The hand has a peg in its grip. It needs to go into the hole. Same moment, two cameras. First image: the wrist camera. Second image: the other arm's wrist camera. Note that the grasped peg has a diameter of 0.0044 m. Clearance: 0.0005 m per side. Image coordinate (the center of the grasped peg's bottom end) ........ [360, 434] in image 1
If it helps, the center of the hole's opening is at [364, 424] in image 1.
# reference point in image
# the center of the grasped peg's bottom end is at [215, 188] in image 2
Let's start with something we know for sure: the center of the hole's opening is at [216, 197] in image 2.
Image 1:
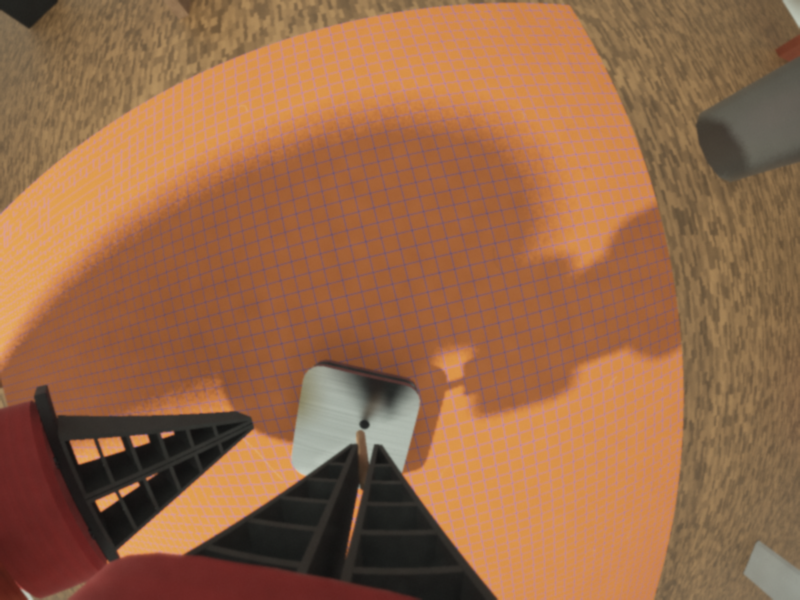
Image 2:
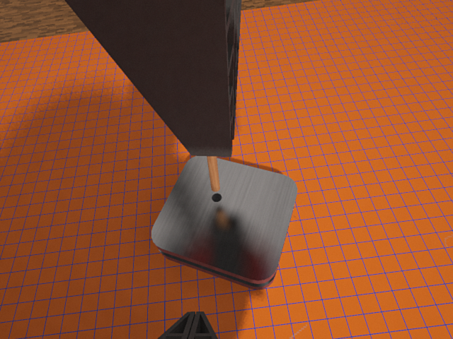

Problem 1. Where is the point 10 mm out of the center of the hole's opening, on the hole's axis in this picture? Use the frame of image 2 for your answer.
[214, 187]

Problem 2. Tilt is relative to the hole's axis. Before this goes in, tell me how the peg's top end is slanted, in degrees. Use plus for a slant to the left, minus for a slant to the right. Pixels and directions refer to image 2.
-2.3°

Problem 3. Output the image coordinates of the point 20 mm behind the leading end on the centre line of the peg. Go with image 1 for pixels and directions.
[362, 452]

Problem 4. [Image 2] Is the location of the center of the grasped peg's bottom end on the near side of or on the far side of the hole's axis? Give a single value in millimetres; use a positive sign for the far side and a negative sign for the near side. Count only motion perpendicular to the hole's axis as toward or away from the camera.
-1.0

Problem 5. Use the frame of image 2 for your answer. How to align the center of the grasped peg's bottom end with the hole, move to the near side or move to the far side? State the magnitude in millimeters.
1.0 mm to the far side

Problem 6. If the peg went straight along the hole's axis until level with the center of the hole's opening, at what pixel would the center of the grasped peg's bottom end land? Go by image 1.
[362, 425]

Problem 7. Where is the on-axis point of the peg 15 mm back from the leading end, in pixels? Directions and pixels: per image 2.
[213, 167]

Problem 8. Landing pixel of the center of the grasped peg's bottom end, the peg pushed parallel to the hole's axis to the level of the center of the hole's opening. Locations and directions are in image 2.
[217, 199]

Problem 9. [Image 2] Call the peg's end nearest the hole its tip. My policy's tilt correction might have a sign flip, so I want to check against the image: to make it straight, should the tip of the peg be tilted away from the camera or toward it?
The tip should be tilted away from the camera.

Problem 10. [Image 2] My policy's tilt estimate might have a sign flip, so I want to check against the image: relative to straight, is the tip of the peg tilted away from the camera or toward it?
The tip is tilted toward the camera.

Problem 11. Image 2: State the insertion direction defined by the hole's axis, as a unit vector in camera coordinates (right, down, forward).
[0.08, 0.57, 0.82]

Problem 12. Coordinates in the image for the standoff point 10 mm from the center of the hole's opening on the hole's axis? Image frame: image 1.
[362, 432]

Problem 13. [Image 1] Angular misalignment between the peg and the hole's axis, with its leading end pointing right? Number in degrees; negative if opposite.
-8.1
